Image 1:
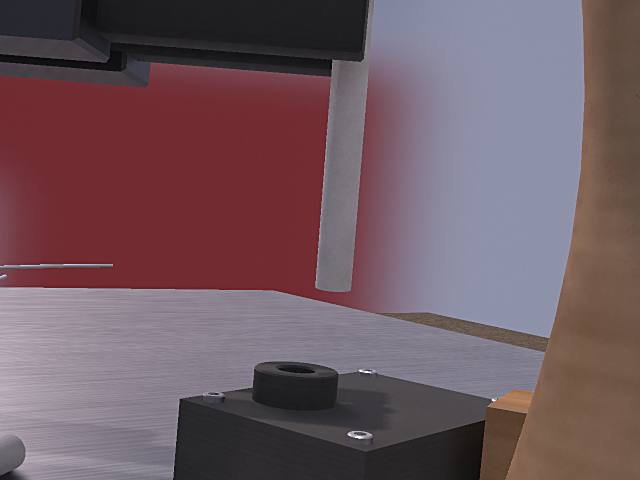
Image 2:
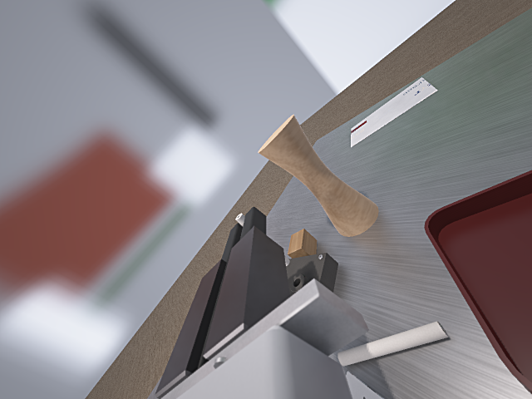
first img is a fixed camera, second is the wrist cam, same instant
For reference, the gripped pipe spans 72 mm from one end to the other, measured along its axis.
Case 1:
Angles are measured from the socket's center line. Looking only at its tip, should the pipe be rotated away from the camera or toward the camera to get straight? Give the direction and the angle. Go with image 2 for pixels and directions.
Toward the camera, 3°
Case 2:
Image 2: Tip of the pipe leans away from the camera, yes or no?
Yes
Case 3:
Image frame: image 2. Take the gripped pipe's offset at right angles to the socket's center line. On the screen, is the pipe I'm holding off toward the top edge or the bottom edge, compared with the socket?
top
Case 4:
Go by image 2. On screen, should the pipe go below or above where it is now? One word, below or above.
below
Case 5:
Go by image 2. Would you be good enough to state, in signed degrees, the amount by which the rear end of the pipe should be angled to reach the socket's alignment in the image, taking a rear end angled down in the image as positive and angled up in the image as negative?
+4°
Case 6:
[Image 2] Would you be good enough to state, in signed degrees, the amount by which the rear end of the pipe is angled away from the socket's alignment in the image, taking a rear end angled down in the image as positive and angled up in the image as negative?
-4°
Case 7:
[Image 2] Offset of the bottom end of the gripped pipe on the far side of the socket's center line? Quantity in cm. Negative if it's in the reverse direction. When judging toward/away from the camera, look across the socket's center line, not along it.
0.4
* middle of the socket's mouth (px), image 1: (296, 369)
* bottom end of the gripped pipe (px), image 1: (333, 288)
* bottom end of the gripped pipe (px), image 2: (286, 262)
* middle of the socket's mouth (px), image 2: (296, 282)
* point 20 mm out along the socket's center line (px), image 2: (283, 271)
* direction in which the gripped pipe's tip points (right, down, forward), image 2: [0.65, 0.70, 0.29]
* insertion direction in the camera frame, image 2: [0.72, 0.64, 0.26]
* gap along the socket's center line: 2.1 cm
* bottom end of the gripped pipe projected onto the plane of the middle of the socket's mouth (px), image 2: (300, 273)
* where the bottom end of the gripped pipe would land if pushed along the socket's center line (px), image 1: (325, 376)
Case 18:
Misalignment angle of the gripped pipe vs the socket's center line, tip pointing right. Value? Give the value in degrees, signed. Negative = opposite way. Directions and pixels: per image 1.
1
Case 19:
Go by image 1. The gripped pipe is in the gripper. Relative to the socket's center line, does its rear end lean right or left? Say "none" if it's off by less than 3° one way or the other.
none
